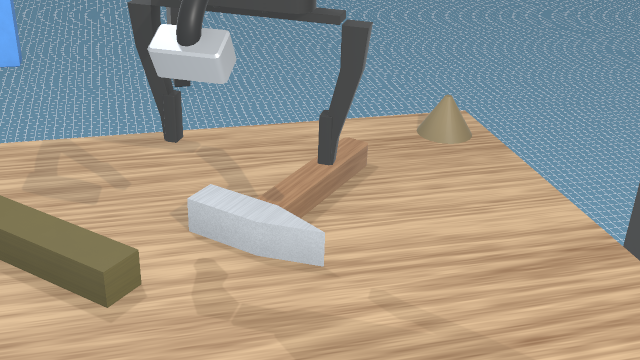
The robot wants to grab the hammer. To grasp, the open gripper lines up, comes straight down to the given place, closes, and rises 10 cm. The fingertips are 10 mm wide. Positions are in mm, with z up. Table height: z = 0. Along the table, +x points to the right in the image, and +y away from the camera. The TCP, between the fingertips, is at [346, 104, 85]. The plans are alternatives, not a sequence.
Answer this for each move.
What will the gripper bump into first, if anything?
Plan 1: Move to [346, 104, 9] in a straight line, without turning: The hammer
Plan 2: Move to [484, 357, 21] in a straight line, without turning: The cone
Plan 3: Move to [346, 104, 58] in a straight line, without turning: Nothing
